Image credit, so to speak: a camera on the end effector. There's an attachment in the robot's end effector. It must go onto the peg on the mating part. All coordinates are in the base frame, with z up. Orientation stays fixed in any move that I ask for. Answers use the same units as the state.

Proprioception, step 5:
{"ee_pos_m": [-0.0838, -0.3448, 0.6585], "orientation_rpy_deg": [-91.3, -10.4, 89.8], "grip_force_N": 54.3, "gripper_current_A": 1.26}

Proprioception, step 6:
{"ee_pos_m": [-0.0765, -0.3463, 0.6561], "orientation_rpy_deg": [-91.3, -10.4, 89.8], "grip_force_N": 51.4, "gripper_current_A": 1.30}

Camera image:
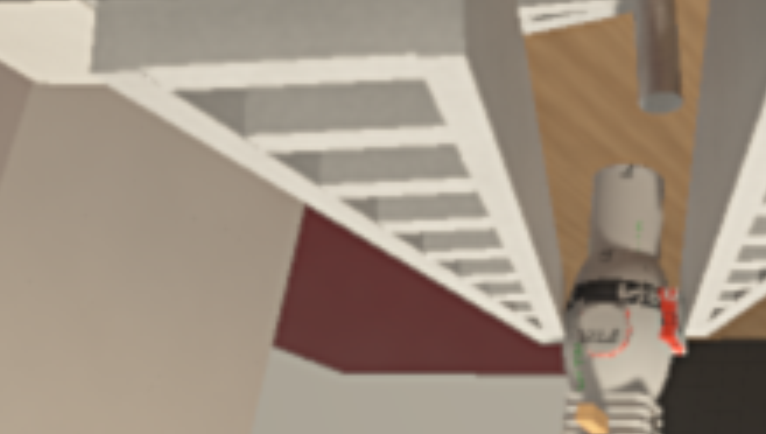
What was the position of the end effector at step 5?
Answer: [-0.0838, -0.3448, 0.6585]
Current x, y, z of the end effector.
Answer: [-0.0765, -0.3463, 0.6561]
